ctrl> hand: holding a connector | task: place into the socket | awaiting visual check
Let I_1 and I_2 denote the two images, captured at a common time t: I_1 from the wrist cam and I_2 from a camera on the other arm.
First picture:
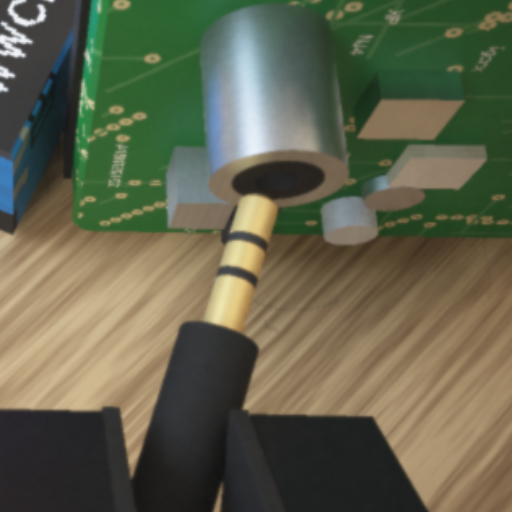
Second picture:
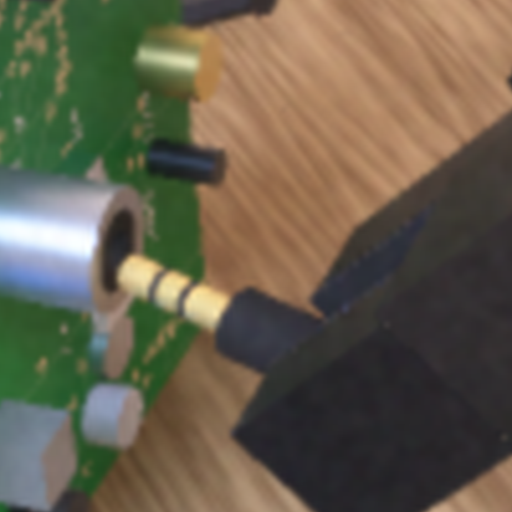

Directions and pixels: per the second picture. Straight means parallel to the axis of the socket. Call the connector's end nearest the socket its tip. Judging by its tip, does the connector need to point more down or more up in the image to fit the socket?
down

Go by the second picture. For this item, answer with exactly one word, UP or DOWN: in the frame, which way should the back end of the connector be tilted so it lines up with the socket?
UP

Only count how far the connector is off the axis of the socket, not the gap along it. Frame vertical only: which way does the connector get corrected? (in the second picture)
Toward the top

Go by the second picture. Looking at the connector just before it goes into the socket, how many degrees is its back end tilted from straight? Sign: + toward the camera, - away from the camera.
+15°

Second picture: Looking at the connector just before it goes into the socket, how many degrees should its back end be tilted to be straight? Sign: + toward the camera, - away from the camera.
-15°
